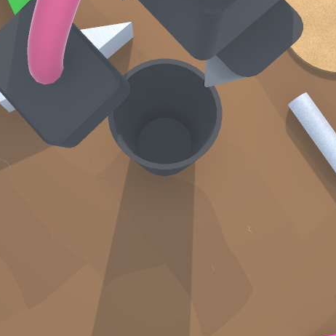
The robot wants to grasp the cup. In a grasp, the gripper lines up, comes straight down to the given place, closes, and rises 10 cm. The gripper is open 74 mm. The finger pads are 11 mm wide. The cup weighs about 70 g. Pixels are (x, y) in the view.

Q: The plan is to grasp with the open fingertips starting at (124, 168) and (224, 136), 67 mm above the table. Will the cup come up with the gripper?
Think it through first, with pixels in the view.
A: Way in: clear.
The fingers overlap it by 39 mm from their tips.
Width at the pads: 66 mm
Once gripped, the pads press on it about 20° from head-on.
Weight: about 70 g
Center of mass: (164, 131), 20 mm horizontally from the middle of where it's gripped
The pads can hold that.
Answer: Yes.
